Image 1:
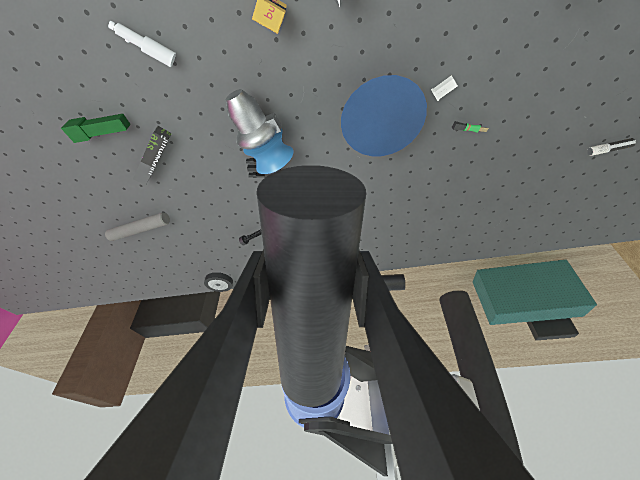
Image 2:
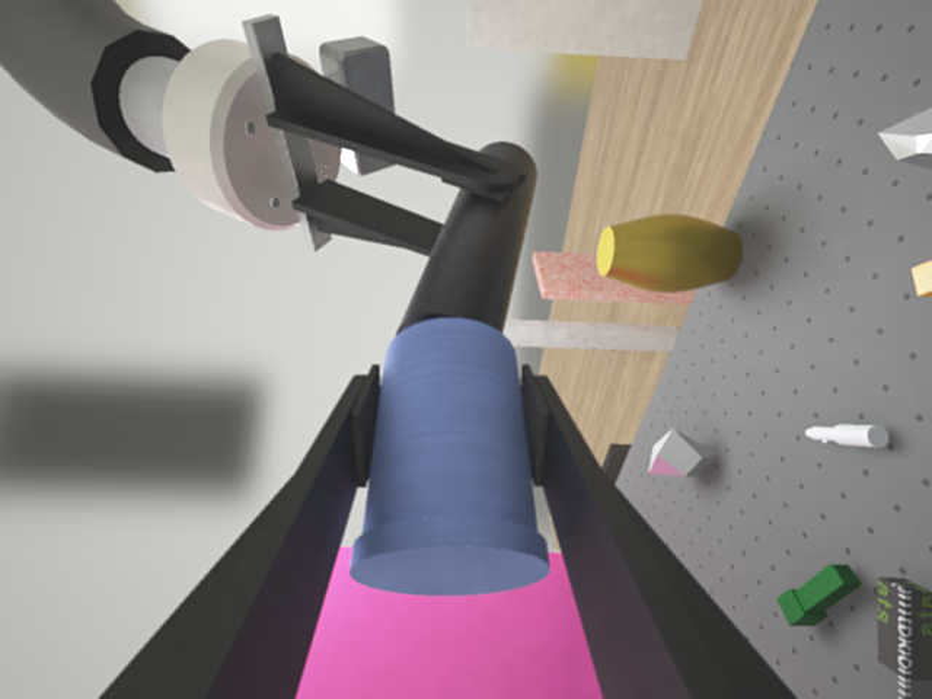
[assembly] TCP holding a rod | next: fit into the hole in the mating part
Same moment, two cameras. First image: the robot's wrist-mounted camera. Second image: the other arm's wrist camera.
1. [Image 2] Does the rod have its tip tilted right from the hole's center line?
no

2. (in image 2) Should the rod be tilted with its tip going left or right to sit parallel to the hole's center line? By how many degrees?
right, 13 deg

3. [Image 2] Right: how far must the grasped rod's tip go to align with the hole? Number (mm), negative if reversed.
2

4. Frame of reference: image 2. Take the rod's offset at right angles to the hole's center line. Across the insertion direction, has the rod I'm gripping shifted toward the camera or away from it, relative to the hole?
It has shifted away from the camera.

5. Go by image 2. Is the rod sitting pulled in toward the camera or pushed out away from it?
Pushed out away from the camera, 2 mm.
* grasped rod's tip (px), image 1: [311, 374]
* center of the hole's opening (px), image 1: [315, 374]
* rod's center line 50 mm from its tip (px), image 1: [311, 313]
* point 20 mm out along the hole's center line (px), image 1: [316, 363]
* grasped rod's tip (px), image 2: [445, 351]
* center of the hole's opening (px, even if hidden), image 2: [451, 362]
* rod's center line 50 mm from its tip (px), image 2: [478, 250]
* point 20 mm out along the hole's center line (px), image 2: [451, 312]
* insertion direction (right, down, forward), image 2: [0.02, 0.76, -0.64]
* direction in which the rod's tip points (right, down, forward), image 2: [-0.21, 0.74, -0.64]
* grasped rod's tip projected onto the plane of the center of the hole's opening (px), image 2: [445, 367]
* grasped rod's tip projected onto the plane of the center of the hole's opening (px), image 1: [311, 377]
